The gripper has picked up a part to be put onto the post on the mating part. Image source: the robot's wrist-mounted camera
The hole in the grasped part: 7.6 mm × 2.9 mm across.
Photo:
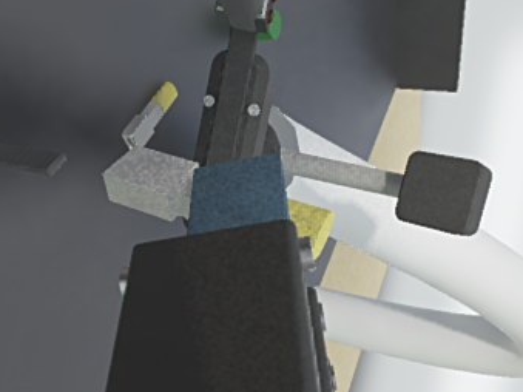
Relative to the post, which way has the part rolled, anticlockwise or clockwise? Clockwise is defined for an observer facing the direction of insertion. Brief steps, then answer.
Across its leading end, its midline runs from [119, 157] to [125, 185]
Matched to the post, that would run from [117, 159] to [127, 184]
So it's rolled about 8° clockwise
Answer: clockwise

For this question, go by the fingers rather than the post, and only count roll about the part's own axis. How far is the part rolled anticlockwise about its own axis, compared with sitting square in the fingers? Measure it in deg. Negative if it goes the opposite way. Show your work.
Across its leading end, its midline runs from [119, 157] to [125, 185]
Square in the fingers, that would run from [117, 159] to [127, 184]
So it's rolled about 8° clockwise
Answer: -8

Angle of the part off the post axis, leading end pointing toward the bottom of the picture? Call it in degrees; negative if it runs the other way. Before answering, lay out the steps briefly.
Leading end at [122, 172]
50 mm back along its center line: [322, 235]
If it were straight, that would be at [324, 205]
The difference has a component of 29.7 px toward the bottom of the picture
At about 5.01 px/mm, that's 29.7 / 5.01 = 5.9 mm
Its rear end leans asin(5.9 / 50) = 7° that way, so its leading end points toward the top of the picture
Answer: -7

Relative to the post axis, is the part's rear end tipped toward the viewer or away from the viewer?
away
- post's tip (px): [58, 164]
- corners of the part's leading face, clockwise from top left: [101, 173], [136, 144], [141, 171], [108, 201]
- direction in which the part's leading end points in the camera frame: [-0.91, -0.29, 0.31]
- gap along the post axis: 21.3 mm
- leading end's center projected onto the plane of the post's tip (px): [56, 161]
